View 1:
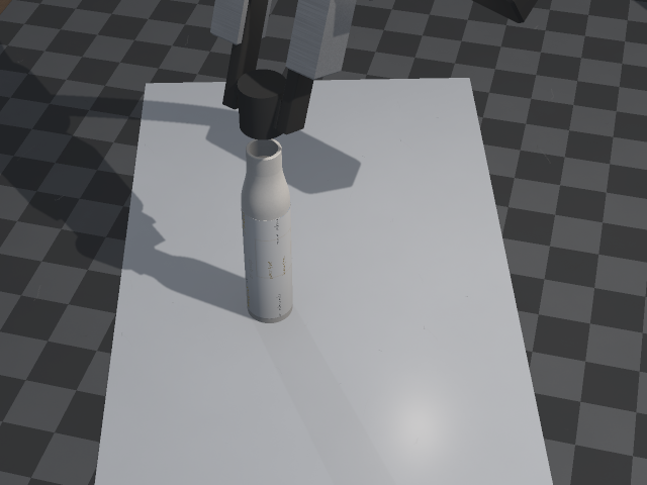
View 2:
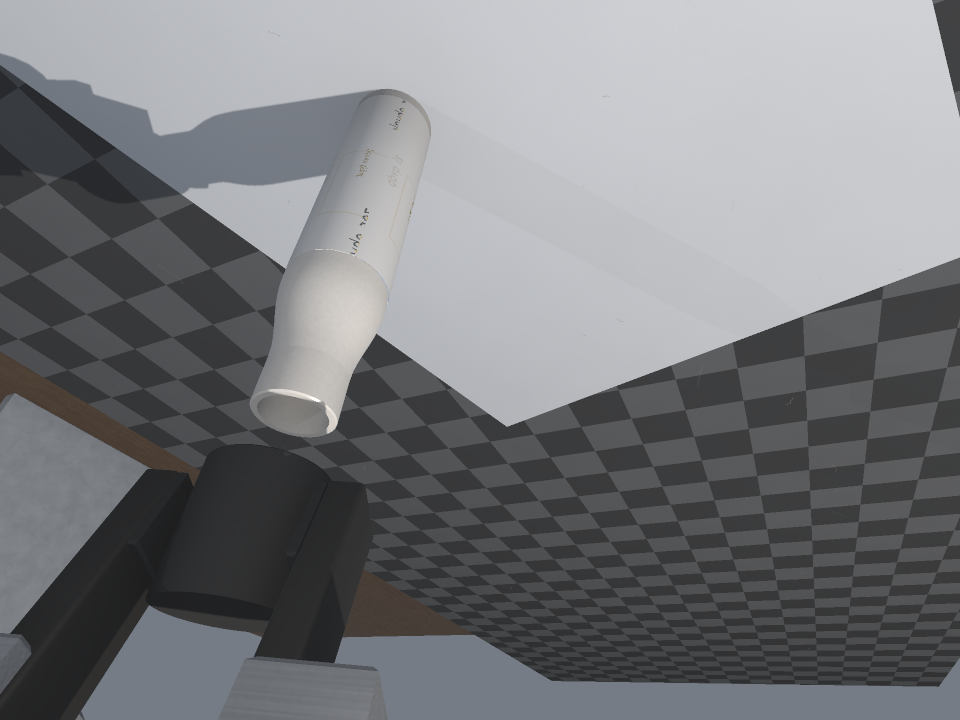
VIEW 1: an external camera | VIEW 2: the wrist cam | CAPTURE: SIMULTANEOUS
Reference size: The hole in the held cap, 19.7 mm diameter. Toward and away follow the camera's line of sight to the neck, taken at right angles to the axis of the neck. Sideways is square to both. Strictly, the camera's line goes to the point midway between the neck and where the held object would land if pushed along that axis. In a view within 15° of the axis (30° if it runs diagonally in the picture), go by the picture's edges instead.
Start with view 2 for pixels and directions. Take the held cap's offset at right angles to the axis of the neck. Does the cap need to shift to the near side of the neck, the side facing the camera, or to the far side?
far
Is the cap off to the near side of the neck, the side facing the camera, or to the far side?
near
